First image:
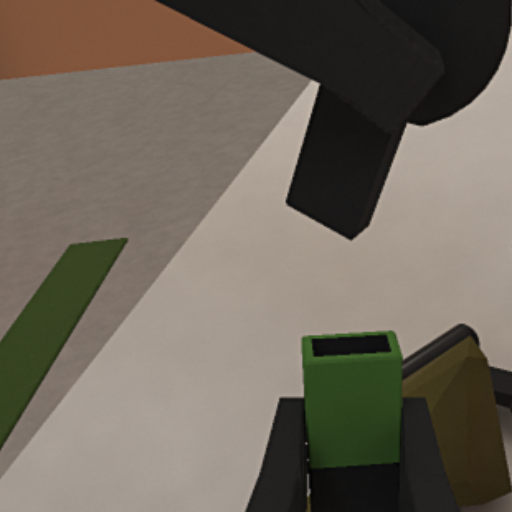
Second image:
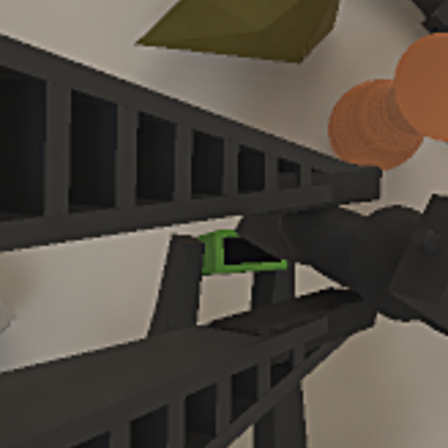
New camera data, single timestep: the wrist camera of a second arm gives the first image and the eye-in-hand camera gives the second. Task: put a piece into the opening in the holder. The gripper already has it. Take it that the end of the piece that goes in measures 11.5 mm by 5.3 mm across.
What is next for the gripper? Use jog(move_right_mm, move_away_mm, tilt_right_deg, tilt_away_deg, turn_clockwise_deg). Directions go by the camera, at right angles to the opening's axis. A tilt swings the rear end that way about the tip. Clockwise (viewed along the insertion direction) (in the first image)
jog(3.1, -2.2, -18, 10, -31)
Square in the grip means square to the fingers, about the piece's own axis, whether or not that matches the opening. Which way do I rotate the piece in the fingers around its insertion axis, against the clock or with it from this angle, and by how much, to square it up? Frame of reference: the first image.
Against the clock, 31°
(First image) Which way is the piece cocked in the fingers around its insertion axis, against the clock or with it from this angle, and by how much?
With the clock, 31°
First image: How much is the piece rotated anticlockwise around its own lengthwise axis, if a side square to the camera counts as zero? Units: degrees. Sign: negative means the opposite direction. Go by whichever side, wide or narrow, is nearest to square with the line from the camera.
-18
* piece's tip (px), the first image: (326, 216)
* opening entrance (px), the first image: (350, 345)
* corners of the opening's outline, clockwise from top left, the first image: (311, 338), (386, 334), (391, 352), (313, 356)
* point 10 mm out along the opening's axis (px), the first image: (349, 286)
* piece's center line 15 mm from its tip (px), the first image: (358, 122)
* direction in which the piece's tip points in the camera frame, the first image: [-0.30, 0.68, 0.67]
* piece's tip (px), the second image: (261, 233)
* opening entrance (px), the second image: (252, 249)
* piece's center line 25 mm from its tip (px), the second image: (340, 250)
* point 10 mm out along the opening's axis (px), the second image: (264, 247)
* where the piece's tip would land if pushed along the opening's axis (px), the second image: (237, 238)
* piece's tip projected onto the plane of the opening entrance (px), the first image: (330, 339)
